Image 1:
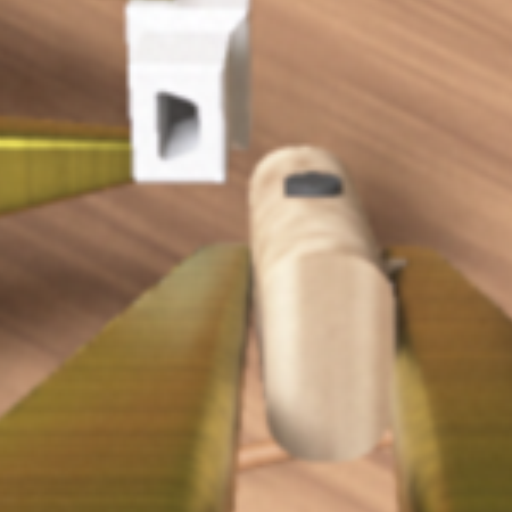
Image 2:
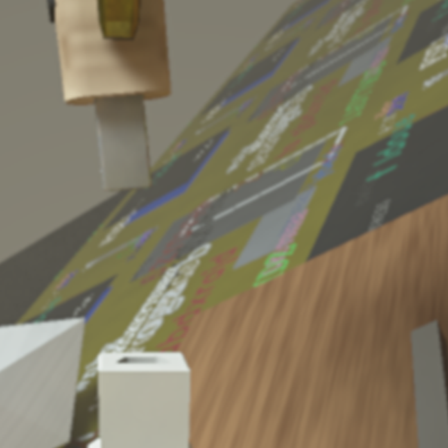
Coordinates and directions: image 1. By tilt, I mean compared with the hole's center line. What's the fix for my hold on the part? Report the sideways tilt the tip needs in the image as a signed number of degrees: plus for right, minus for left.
3°

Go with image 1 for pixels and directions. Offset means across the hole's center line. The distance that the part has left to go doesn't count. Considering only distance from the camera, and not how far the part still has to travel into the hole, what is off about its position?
It is too close to the camera

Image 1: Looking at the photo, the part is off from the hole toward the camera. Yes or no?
Yes

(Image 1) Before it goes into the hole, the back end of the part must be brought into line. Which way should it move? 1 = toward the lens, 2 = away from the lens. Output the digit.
2

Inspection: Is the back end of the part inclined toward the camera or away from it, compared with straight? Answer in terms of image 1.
The back end is inclined 6° toward the camera.

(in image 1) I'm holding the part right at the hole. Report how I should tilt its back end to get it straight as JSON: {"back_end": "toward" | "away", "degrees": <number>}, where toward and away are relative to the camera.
{"back_end": "away", "degrees": 6}

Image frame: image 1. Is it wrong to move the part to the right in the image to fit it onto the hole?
Yes

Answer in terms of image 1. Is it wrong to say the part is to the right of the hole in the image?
No

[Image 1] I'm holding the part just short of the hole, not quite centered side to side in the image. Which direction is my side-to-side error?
Rightward.
